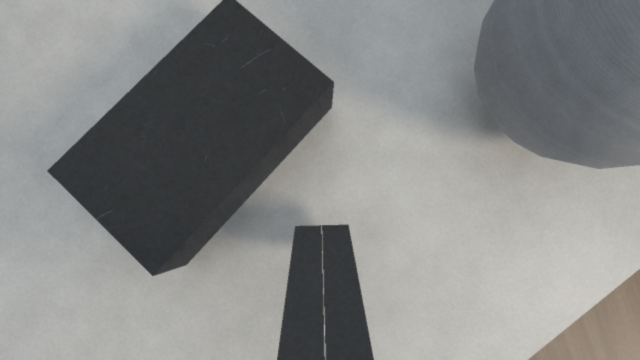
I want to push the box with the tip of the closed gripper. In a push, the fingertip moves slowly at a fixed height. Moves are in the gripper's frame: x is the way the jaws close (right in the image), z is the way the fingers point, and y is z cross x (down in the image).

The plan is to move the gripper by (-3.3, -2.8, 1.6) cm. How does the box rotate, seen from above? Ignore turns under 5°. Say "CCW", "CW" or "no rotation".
no rotation
